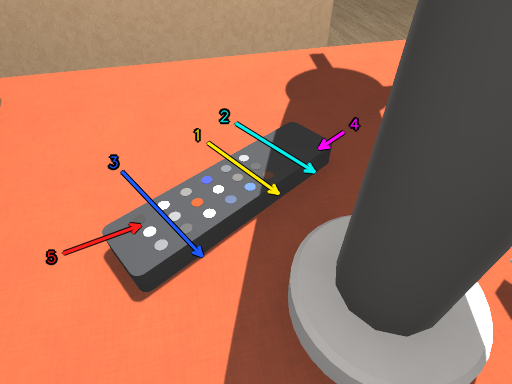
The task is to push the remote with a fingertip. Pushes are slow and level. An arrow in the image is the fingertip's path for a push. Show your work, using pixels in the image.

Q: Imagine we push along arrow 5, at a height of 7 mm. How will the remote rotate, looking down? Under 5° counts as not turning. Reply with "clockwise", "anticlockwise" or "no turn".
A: Center of mass: (233, 189)
Path: (64, 253) to (139, 225)
The line of the push goes through the center of mass.
That leaves almost no lever to turn it.
Answer: no turn
